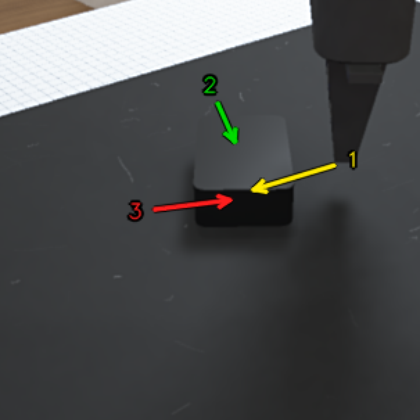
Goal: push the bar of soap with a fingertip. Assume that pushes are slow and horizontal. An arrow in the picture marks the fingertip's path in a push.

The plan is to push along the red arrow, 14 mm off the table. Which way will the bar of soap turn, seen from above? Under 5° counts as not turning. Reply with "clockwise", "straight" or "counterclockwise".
counterclockwise
